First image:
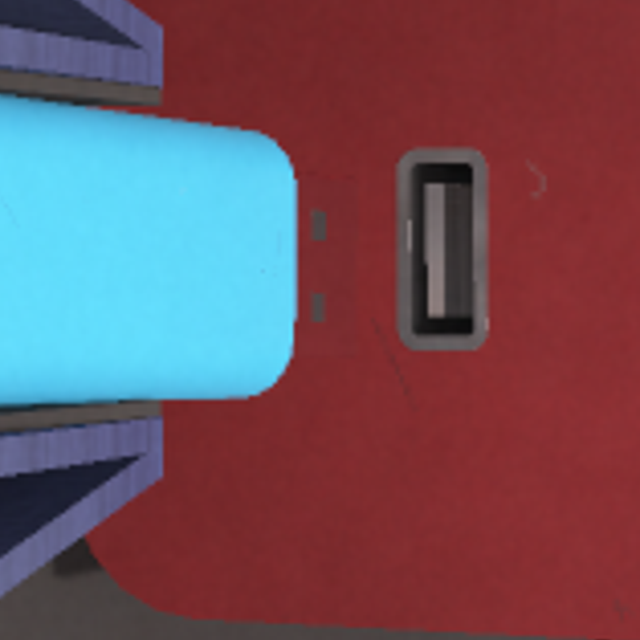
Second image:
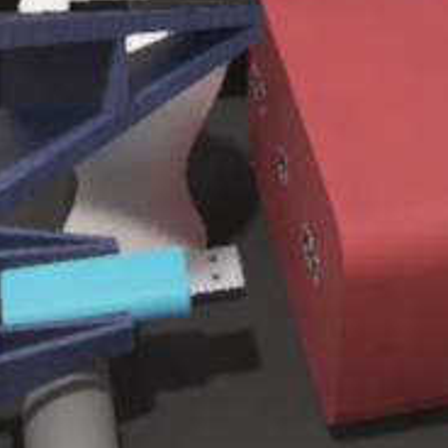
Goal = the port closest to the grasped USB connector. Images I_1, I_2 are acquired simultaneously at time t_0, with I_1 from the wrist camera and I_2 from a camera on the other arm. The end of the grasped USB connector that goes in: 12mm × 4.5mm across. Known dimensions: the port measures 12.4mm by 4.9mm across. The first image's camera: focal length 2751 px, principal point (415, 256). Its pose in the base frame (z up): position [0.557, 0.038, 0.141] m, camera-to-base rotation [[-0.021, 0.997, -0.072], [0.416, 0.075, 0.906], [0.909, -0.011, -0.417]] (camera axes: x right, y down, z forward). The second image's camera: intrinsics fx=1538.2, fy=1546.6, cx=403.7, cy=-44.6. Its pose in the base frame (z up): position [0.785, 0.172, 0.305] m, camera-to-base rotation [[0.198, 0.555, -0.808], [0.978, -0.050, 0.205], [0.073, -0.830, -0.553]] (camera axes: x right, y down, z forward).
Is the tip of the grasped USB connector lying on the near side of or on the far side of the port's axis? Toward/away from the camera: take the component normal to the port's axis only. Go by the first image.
far side
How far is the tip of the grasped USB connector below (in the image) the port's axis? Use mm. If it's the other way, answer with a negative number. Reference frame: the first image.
+1.3
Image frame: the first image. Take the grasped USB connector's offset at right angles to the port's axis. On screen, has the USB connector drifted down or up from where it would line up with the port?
Down
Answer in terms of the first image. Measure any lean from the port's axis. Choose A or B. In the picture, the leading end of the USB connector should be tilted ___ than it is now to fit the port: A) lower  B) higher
B
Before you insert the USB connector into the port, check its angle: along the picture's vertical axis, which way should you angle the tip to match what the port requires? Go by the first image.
Up
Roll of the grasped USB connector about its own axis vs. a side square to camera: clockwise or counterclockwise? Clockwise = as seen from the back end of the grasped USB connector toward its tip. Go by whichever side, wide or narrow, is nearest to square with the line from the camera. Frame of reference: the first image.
counterclockwise
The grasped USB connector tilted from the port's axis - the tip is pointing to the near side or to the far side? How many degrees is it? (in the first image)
near side, 2 deg
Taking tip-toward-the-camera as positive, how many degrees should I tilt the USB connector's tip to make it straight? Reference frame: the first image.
-2 degrees
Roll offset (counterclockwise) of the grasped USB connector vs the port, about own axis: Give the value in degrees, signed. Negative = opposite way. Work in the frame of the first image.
-1
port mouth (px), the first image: (442, 249)
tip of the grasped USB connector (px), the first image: (329, 268)
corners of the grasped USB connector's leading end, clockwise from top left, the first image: (300, 179), (360, 178), (357, 359), (298, 358)
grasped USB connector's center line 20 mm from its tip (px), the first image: (173, 260)
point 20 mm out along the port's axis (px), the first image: (317, 249)
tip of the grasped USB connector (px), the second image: (240, 271)
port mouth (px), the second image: (310, 253)
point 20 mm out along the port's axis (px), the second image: (220, 266)
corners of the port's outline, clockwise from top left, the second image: (304, 225), (317, 265), (316, 281), (303, 241)
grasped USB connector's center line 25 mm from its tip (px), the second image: (125, 288)
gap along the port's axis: 15.8 mm
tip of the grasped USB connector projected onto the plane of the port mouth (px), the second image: (311, 261)
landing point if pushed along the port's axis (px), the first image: (426, 268)
